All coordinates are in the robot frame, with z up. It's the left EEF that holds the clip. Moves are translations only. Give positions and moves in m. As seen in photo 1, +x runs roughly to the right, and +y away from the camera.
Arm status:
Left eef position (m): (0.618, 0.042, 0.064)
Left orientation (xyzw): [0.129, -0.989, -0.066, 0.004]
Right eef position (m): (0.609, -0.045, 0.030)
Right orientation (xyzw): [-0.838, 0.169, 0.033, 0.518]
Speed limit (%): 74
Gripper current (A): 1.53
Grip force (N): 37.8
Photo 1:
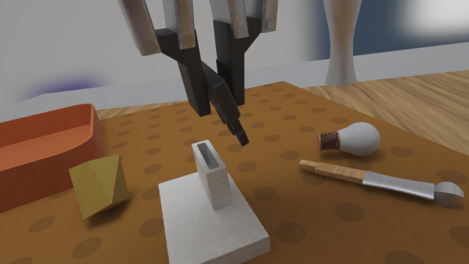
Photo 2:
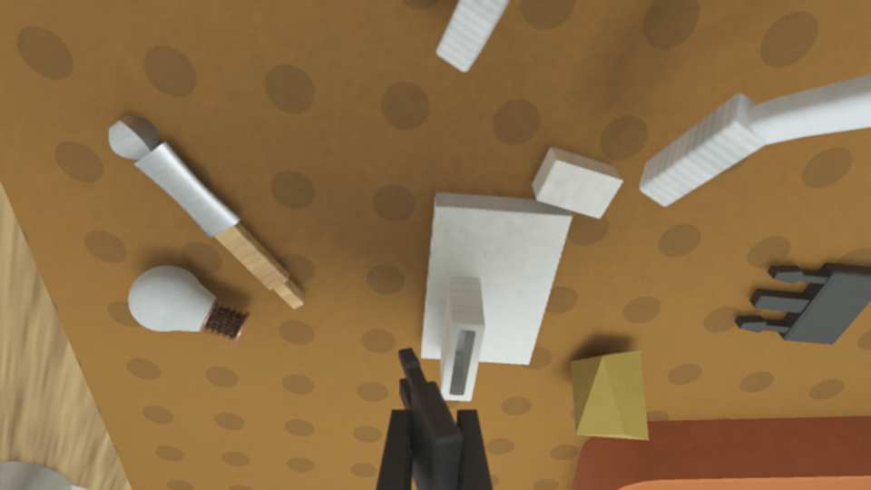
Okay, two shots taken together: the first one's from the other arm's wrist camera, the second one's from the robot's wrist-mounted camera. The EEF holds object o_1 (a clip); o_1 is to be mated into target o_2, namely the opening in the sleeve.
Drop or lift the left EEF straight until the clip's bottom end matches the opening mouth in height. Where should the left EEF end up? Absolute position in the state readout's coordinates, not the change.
(0.618, 0.042, 0.055)

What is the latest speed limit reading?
74%

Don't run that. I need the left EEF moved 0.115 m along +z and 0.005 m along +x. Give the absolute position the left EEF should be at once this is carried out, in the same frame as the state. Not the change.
(0.623, 0.042, 0.179)
